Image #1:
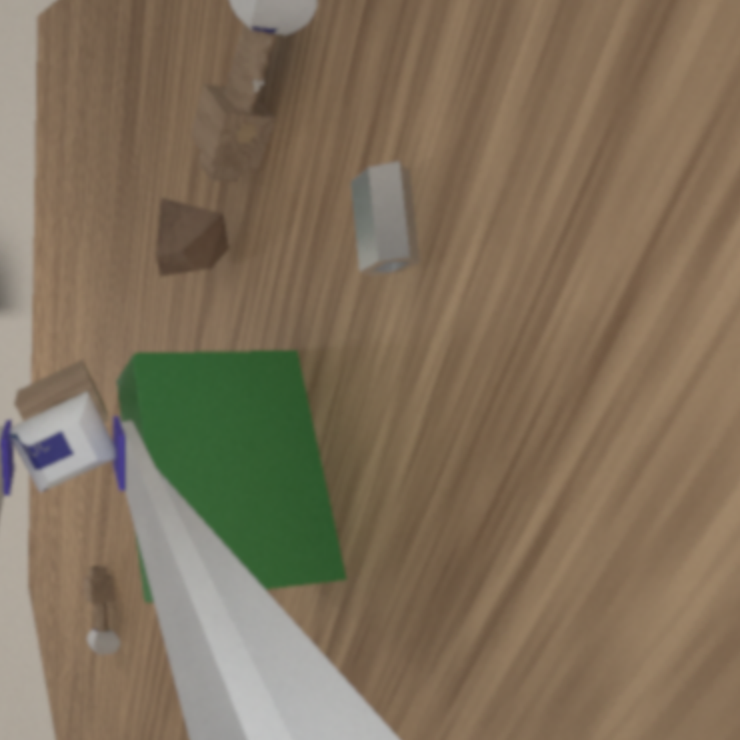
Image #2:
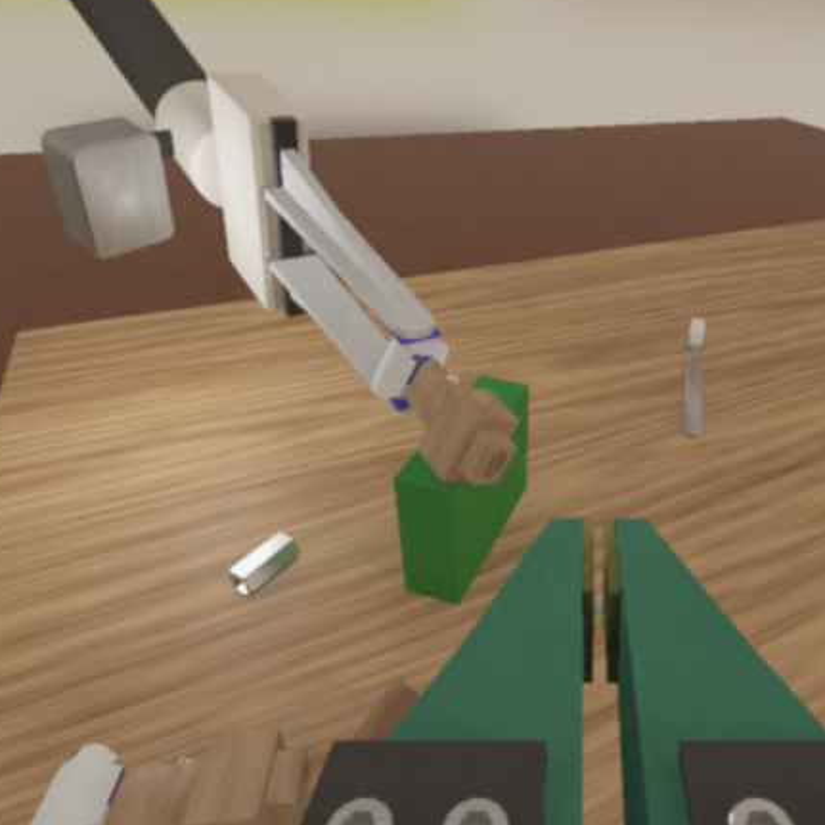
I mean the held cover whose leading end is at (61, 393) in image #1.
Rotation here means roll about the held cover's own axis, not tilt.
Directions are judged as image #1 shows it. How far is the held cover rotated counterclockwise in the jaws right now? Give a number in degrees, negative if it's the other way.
24

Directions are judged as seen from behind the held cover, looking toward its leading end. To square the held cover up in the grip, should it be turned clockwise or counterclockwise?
Clockwise
